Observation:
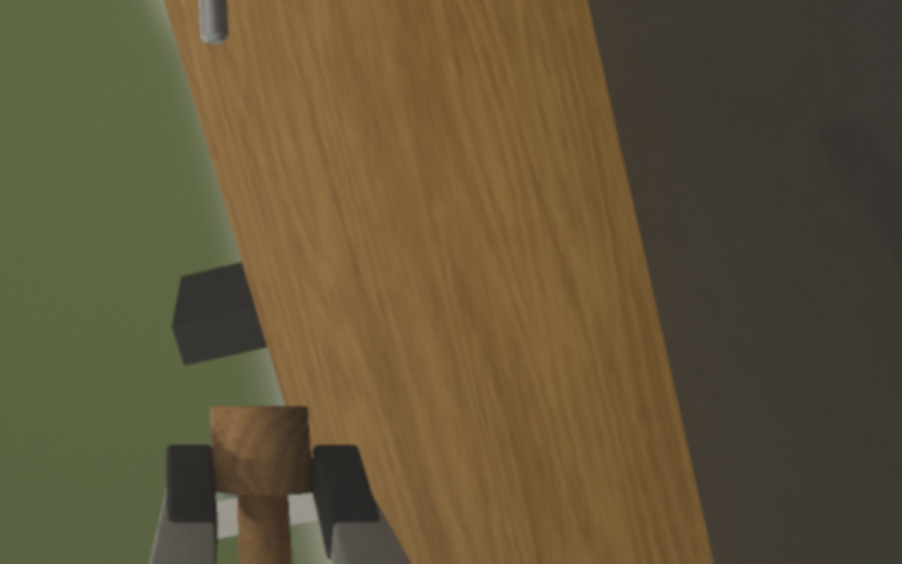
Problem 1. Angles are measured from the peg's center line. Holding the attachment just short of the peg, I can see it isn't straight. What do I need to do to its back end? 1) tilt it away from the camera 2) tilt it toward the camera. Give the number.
1
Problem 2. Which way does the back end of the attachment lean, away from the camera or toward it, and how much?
Toward the camera, 8 degrees.
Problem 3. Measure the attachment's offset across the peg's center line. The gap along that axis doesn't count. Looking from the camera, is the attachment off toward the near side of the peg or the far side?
Near side
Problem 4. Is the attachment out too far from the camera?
No
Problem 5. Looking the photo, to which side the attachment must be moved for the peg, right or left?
Left
